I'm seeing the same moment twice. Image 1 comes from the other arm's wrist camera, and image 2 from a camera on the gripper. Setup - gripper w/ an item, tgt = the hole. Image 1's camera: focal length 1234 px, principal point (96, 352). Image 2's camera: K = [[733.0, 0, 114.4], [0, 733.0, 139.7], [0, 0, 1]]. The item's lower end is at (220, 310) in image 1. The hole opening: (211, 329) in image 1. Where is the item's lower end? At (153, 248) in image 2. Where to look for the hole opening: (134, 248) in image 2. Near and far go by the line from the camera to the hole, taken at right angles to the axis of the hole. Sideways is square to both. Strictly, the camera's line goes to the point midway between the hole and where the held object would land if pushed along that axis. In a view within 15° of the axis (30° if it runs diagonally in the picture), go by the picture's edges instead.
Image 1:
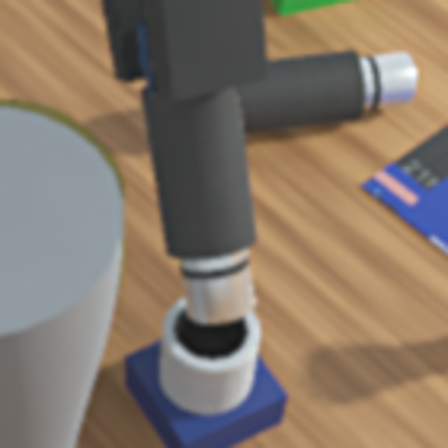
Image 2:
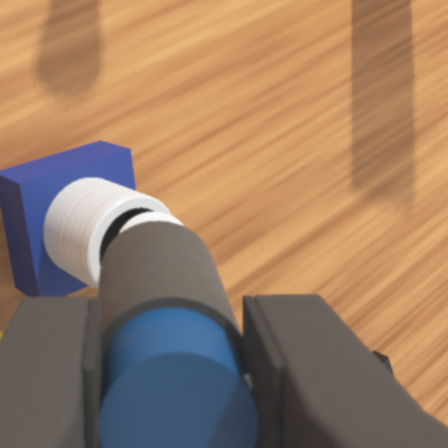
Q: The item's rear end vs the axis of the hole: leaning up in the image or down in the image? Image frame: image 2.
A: down
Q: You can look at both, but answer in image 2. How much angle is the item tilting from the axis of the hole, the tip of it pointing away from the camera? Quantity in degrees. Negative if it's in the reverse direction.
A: 31
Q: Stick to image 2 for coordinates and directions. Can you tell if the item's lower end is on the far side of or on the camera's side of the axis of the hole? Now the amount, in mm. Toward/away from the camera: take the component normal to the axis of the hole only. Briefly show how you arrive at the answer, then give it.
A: Image 2: tip at (153, 248), hole at (134, 248)
Image 1: tip at (220, 310), hole at (211, 329)
Let g be the gap along the axis, d the offset away from image 2's camera, and s the offset downward in image 2
s ≈ -1.6 mm
In image 2 it looks 3.5 mm out along the axis: 0.63 g + 0.77 d + 0.01 s = 3.5
In image 1 it looks 4.7 mm out along the axis: 0.59 g - 0.81 d + 0.03 s = 4.7
Solving: g = 6.7 mm, d = -1.0 mm
So: camera's side, 1.0 mm
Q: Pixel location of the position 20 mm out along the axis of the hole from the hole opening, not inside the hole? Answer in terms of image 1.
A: (217, 277)
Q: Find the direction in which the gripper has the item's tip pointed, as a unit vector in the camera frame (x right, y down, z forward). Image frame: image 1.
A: [0.17, 0.91, 0.38]
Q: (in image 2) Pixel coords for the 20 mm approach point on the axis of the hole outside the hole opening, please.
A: (195, 277)
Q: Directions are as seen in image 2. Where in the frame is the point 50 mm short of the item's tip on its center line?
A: (169, 361)
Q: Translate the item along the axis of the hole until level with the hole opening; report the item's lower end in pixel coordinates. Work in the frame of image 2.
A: (134, 240)
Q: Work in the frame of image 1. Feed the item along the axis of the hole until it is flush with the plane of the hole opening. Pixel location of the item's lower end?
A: (218, 327)
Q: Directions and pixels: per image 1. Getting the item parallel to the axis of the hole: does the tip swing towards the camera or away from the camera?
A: away
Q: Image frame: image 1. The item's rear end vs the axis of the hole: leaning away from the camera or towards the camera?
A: away
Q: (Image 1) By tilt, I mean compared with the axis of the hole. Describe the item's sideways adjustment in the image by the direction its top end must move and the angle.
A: Right, 14°
